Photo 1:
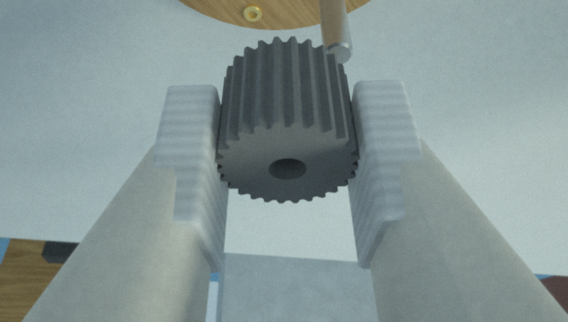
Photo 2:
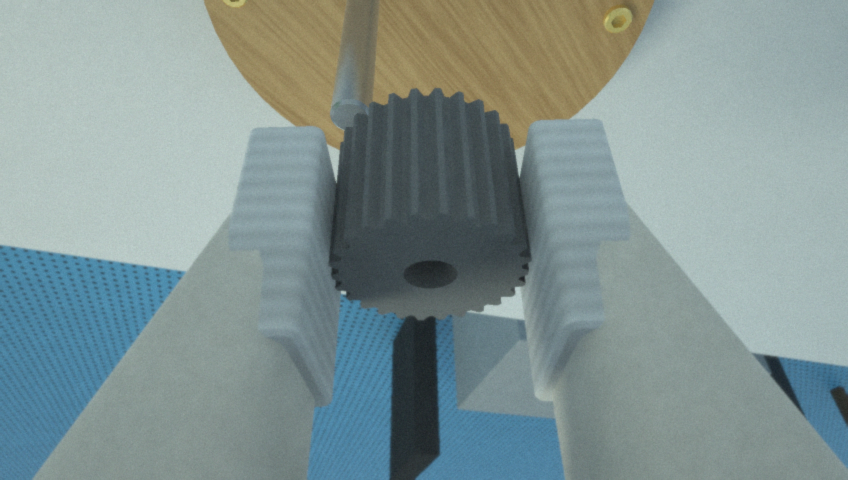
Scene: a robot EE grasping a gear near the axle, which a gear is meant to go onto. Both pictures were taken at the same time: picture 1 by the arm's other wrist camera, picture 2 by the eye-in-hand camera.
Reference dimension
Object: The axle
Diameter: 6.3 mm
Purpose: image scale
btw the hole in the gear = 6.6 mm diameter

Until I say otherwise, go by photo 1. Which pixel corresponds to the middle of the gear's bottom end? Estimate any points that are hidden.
(285, 88)

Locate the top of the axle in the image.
(338, 55)

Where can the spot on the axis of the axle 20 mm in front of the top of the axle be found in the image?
(348, 132)

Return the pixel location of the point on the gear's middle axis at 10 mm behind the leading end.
(286, 126)

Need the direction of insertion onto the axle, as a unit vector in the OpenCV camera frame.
[-0.02, -0.86, 0.52]

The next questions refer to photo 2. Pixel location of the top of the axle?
(350, 118)

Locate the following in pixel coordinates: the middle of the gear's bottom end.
(427, 156)

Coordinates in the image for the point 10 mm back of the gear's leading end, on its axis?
(428, 212)

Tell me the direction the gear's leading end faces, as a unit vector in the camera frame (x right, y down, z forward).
[-0.02, -0.82, 0.57]

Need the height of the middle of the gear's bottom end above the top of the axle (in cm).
0.89 cm

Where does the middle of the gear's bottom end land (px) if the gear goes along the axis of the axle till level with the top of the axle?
(426, 116)

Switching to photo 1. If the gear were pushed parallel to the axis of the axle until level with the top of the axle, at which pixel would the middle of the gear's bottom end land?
(284, 56)

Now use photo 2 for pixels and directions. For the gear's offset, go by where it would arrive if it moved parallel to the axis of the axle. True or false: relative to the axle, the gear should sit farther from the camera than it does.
True

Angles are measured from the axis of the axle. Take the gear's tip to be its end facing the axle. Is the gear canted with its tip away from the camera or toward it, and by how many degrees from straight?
Tip toward the camera, 4°

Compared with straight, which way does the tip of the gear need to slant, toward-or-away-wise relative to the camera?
Away from the camera
